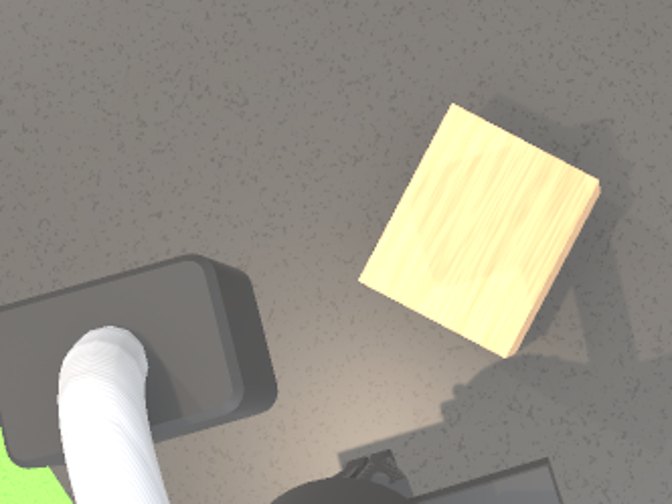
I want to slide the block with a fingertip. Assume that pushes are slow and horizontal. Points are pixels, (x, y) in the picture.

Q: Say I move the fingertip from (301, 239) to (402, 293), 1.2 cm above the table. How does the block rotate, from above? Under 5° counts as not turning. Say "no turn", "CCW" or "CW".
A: CCW
